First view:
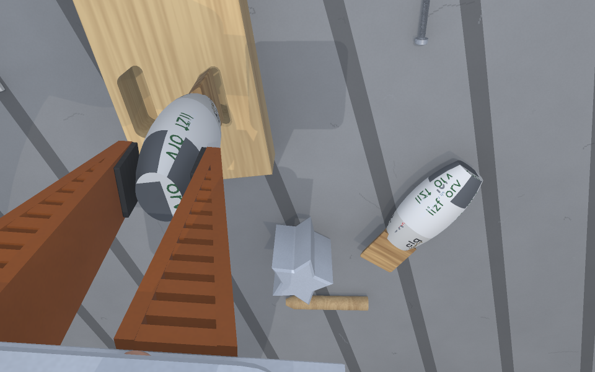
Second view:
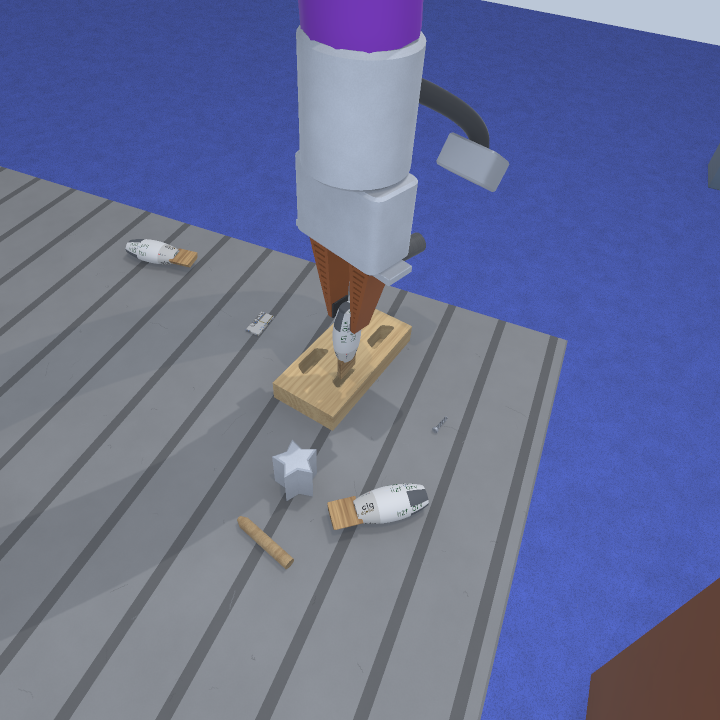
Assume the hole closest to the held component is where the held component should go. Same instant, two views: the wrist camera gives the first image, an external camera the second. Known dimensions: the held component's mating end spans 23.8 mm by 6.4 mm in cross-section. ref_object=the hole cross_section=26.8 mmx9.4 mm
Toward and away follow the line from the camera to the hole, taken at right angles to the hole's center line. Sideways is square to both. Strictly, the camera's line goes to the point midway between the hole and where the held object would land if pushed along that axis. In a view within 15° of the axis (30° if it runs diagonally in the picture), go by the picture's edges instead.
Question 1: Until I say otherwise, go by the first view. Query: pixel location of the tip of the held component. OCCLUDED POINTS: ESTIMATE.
(211, 94)

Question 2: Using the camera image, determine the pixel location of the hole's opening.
(214, 98)

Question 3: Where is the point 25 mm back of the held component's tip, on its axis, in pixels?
(198, 119)

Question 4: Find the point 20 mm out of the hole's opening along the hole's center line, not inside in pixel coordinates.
(204, 117)

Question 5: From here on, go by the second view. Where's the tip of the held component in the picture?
(345, 370)

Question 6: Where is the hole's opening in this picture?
(342, 375)

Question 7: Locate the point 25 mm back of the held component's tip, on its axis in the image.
(346, 351)

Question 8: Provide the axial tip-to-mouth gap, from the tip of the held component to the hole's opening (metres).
0.0046

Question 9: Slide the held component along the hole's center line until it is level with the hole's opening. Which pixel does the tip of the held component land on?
(345, 373)

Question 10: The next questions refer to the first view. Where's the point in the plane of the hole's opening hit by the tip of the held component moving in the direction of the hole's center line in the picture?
(213, 90)

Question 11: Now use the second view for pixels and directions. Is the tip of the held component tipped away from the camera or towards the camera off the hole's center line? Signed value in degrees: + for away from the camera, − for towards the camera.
0.0

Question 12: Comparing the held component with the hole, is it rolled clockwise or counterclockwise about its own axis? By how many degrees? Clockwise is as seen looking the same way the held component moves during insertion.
0.1° counterclockwise

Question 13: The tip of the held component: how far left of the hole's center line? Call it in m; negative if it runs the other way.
-0.0022

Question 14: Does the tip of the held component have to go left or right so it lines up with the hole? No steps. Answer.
Left

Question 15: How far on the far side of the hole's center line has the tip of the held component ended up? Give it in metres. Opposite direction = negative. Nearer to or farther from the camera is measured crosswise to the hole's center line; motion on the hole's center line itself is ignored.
0.0027

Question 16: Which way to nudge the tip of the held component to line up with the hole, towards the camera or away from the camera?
Towards

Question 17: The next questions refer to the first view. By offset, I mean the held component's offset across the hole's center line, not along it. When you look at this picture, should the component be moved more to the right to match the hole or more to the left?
right

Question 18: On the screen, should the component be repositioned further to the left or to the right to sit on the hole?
It should be repositioned further to the right.
